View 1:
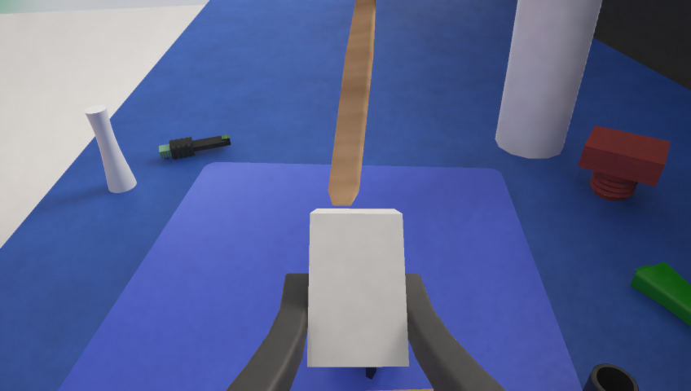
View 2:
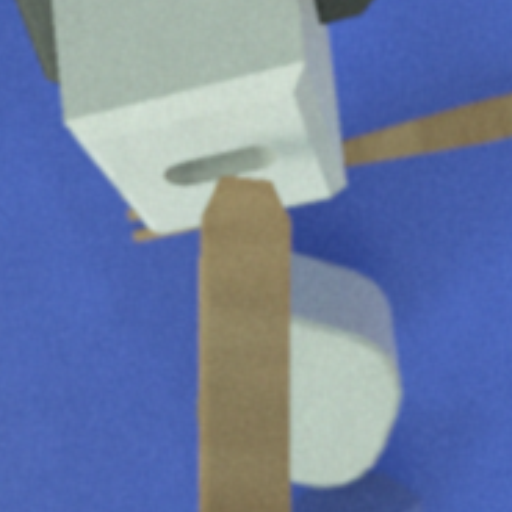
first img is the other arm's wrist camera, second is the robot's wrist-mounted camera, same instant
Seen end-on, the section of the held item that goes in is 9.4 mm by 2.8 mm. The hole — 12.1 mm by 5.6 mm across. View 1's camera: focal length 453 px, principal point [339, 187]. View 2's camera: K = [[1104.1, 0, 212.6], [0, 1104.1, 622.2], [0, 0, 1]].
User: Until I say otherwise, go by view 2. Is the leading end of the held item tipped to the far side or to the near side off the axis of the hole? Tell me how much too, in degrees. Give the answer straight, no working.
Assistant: 1 degree to the near side
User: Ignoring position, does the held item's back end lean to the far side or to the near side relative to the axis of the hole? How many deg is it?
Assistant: 1 degree to the far side
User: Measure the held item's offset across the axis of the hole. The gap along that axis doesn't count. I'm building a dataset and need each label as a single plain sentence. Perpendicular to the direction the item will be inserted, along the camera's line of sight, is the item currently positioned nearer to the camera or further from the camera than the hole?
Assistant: It is positioned nearer to the camera.
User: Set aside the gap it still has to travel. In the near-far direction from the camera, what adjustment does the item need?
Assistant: Move it farther from the camera.
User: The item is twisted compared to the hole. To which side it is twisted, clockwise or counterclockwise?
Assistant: Clockwise
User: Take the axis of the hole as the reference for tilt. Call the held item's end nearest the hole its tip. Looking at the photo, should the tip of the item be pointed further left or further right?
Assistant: It should be pointed further left.
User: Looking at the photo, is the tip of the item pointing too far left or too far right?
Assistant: It's pointing too far right.
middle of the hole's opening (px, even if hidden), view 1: [352, 218]
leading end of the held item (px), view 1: [341, 204]
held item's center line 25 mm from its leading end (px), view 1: [351, 123]
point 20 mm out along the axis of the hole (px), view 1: [351, 152]
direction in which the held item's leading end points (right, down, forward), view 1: [-0.11, 0.95, -0.30]
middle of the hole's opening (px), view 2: [219, 166]
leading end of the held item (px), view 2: [245, 181]
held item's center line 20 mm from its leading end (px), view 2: [245, 376]
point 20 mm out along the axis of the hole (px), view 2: [240, 353]
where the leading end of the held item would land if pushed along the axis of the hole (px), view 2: [242, 150]
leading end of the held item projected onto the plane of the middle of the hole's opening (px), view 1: [341, 216]
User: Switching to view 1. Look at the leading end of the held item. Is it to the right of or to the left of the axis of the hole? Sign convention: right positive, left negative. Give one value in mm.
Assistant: -2.9
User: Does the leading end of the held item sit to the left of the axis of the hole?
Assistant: yes
